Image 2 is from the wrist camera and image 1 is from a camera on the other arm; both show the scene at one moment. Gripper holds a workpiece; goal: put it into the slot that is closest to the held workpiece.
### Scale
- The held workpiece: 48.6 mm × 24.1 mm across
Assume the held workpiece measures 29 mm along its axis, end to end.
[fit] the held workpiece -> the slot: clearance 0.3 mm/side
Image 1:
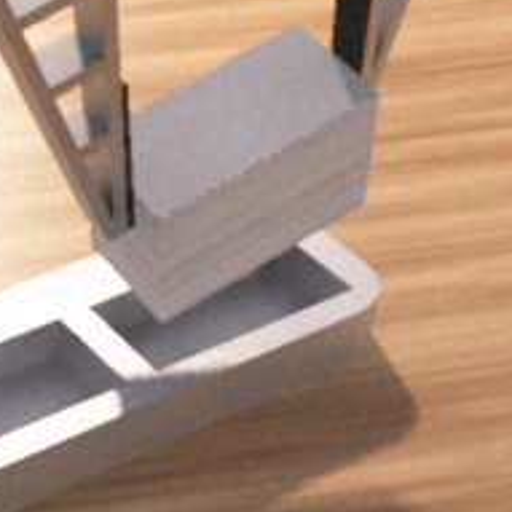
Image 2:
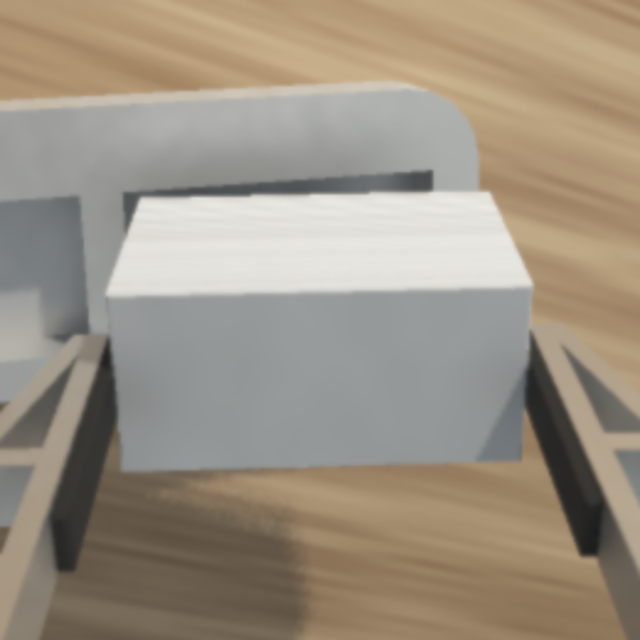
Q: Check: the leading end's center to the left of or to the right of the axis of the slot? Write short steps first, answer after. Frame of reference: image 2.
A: Leading end at [316, 272], slot at [285, 257]
Gap along the axis ≈ 15.7 mm
Pushed straight in, it lands at [294, 245]
Its miss has a component of 9.1 px right
Scale that way ≈ 6.22 px/mm
Offset = 9.1 / 6.22 = 1.5 mm
Final answer: Right
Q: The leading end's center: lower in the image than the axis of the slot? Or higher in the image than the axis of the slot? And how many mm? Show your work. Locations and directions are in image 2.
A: Leading end at [316, 272], slot at [285, 257]
Gap along the axis ≈ 15.7 mm
Pushed straight in, it lands at [294, 245]
Its miss has a component of 11.8 px toward the top of the picture
Scale that way ≈ 6.13 px/mm
Offset = 11.8 / 6.13 = 1.9 mm
Final answer: Higher, 1.9 mm
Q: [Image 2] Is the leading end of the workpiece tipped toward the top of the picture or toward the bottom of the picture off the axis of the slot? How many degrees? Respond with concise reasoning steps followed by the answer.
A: Leading end at [316, 272]
20 mm back along its center line: [319, 341]
If it were straight, that would be at [351, 315]
The difference has a component of 25.8 px toward the bottom of the picture
At about 7.6 px/mm, that's 25.8 / 7.6 = 3.4 mm
Its rear end leans asin(3.4 / 20) = 10° that way, so its leading end points toward the top of the picture
Final answer: Up, 10 degrees
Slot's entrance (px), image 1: [220, 297]
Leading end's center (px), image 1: [227, 225]
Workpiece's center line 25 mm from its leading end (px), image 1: [230, 134]
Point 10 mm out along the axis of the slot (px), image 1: [224, 256]
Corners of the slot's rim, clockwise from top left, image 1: [86, 306], [278, 230], [354, 288], [156, 372]
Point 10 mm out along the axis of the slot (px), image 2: [298, 274]
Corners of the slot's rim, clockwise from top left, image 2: [122, 192], [433, 170], [434, 316], [132, 348]
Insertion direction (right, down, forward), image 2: [-0.23, -0.18, 0.96]
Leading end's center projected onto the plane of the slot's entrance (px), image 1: [221, 290]
